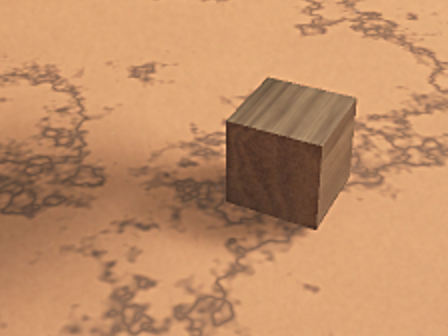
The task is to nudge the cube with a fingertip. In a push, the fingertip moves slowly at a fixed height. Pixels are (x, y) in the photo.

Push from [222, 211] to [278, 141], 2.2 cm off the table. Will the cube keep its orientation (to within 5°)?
Yes

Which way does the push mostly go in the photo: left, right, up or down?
up
